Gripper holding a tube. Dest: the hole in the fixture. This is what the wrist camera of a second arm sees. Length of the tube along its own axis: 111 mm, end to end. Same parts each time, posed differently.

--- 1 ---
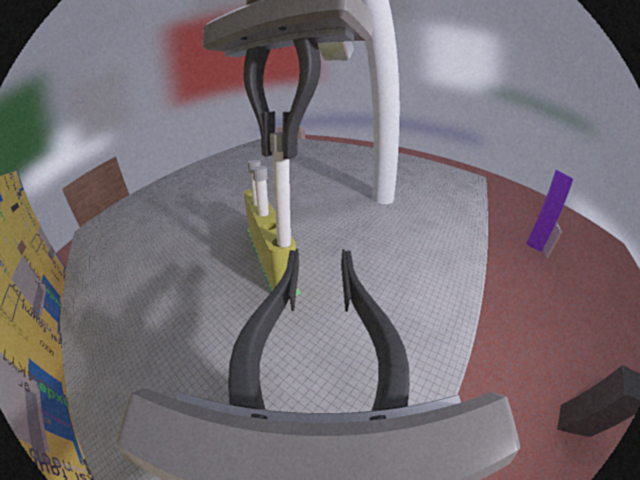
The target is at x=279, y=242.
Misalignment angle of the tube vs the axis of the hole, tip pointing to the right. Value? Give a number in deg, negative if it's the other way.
0
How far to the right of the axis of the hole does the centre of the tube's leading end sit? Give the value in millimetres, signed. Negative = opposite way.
4.9
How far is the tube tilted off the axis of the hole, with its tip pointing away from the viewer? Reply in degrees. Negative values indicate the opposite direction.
0

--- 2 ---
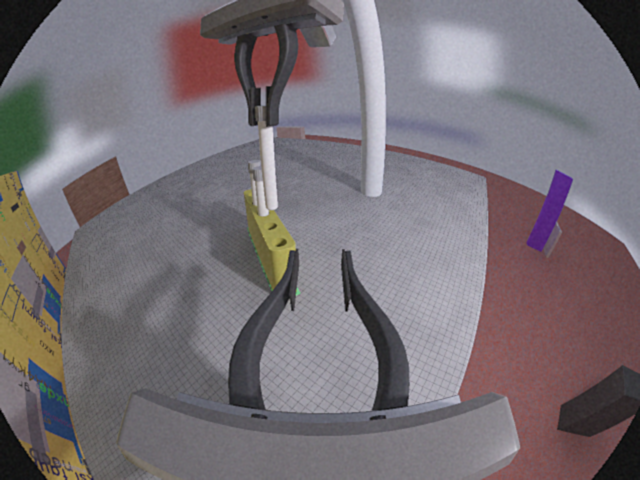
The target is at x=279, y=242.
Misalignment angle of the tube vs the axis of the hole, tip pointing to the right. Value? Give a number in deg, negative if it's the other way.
1
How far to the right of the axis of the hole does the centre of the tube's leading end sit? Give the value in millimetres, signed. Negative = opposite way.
-5.4
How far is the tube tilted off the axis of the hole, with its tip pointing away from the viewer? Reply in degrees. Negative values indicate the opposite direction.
2

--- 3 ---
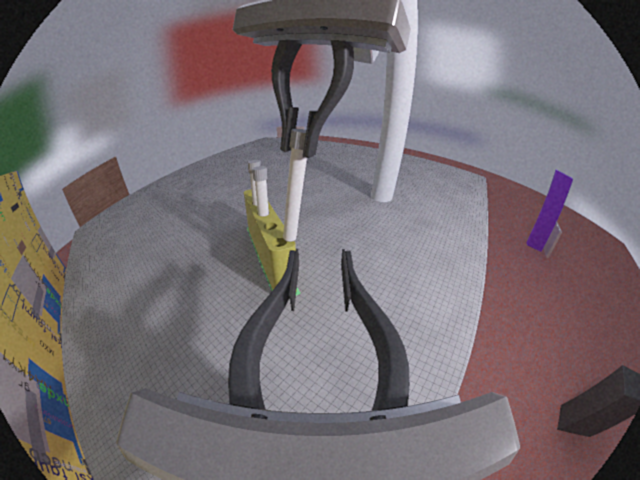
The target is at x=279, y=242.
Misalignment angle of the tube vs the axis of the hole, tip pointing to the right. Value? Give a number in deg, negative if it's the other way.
-6
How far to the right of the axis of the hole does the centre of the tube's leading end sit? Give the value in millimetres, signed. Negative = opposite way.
11.0
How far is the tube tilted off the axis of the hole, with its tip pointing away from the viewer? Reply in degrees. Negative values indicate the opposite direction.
4

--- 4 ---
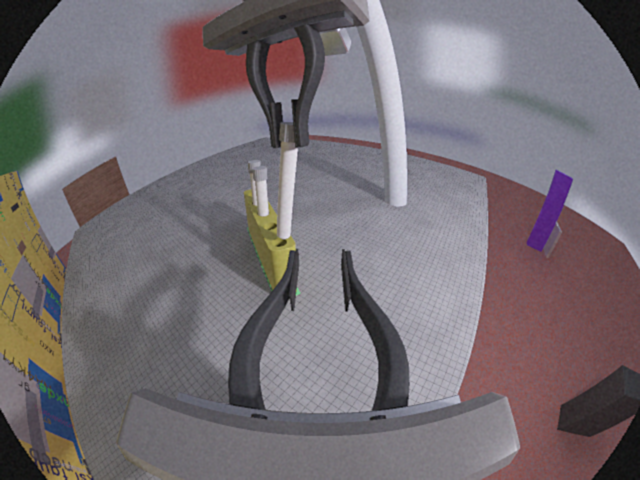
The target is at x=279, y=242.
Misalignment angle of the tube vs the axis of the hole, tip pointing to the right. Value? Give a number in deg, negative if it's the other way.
-5
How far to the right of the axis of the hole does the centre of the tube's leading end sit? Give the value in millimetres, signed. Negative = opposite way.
4.7
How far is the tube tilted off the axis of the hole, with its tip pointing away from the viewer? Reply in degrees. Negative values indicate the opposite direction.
4
